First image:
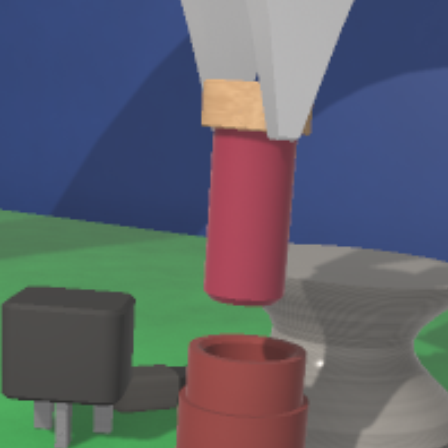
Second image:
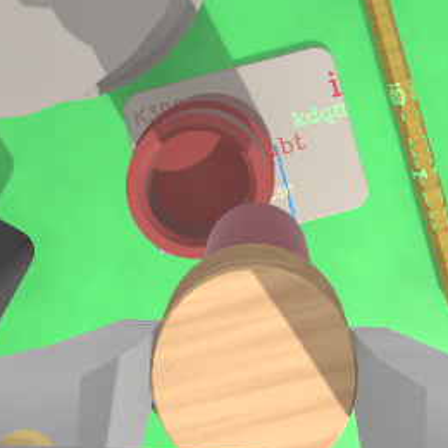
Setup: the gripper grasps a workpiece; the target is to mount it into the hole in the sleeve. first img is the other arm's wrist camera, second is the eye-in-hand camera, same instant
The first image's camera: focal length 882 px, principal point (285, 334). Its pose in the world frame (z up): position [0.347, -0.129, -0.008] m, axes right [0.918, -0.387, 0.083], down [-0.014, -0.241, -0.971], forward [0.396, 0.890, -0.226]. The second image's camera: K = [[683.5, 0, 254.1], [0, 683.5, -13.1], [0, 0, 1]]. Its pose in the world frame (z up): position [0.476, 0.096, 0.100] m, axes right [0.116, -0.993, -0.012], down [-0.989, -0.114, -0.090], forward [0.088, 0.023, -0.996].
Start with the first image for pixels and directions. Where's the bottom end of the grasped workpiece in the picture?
(243, 299)
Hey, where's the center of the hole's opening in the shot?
(248, 348)
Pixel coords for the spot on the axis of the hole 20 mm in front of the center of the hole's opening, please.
(253, 282)
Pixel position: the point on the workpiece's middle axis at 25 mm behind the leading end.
(250, 207)
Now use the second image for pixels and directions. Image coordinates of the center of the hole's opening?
(196, 185)
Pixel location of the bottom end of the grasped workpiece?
(257, 251)
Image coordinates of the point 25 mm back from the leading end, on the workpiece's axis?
(255, 292)
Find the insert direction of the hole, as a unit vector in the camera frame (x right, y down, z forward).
[0.01, 0.09, 1.00]
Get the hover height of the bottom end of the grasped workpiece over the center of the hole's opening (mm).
18.3
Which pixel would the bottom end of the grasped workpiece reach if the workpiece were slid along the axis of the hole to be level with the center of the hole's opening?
(257, 229)
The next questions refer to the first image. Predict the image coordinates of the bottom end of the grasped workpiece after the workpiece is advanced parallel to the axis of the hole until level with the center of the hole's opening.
(238, 363)
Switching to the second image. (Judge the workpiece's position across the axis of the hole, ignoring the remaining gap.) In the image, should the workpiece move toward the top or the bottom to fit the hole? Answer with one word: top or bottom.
top
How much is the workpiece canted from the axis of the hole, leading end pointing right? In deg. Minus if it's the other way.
0
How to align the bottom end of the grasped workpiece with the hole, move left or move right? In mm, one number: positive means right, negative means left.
-15.1
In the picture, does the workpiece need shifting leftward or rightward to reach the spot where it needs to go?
It needs shifting leftward.
